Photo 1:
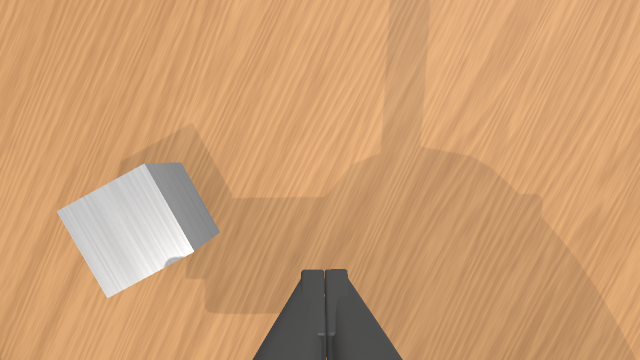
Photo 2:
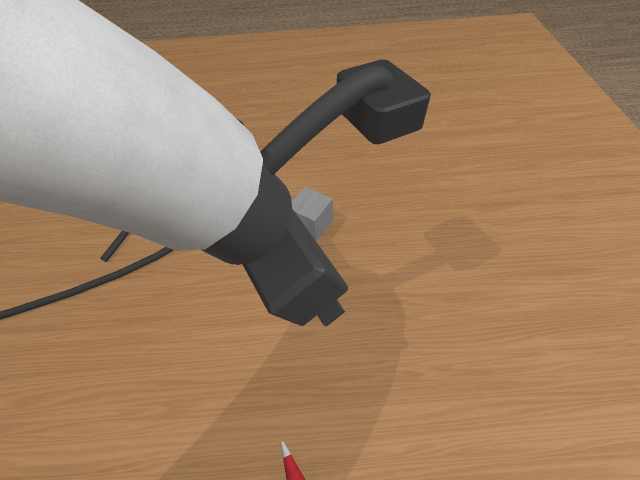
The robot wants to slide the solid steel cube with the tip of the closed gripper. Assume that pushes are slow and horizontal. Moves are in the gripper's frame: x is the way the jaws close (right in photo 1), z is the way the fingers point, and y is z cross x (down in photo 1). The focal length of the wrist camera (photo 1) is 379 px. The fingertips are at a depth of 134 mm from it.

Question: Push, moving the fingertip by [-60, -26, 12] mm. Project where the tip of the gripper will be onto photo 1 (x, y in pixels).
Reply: [151, 207]

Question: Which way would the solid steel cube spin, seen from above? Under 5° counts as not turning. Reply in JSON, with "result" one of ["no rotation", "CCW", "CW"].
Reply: {"result": "CCW"}

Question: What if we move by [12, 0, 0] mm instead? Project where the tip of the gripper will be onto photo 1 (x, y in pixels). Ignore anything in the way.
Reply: [357, 287]

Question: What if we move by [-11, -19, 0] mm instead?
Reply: [289, 244]

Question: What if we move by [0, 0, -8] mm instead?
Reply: [324, 305]
